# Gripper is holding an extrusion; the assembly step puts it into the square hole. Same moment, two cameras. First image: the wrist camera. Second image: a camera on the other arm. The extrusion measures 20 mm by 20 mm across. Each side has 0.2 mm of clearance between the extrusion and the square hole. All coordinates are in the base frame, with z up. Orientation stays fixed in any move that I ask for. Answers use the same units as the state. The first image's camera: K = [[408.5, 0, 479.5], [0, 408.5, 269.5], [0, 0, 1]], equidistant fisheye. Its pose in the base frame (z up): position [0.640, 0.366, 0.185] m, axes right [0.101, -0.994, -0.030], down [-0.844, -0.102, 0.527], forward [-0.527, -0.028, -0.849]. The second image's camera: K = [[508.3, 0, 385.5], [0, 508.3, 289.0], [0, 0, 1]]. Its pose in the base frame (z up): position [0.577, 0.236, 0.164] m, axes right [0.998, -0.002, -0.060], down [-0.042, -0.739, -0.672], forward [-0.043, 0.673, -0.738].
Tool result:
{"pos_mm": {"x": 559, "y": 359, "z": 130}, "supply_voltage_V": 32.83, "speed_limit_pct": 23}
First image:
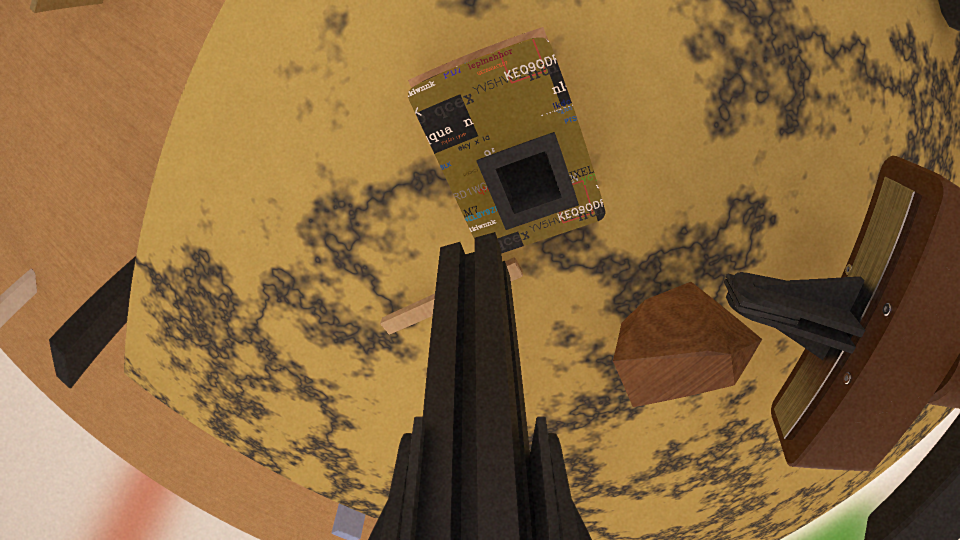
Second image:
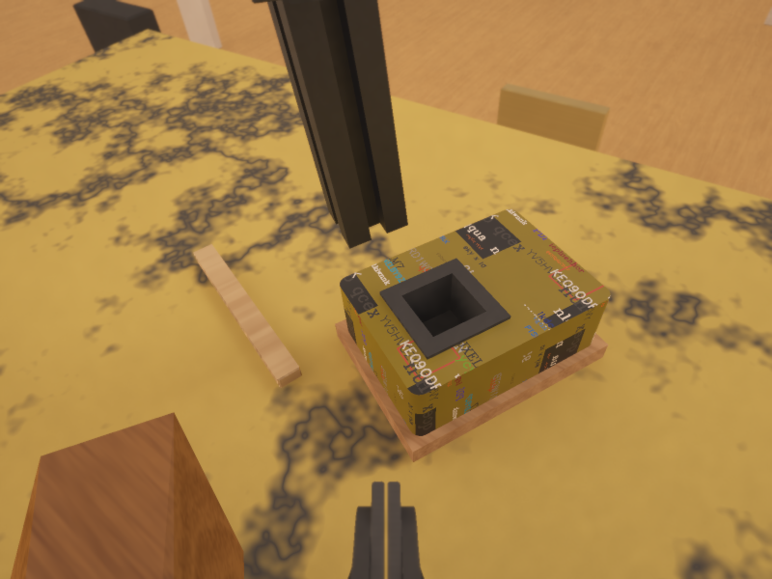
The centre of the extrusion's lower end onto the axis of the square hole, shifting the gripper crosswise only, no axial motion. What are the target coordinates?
{"x": 583, "y": 342, "z": 130}
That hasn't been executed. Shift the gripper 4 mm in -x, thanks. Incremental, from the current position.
{"x": -4, "y": 0, "z": 0}
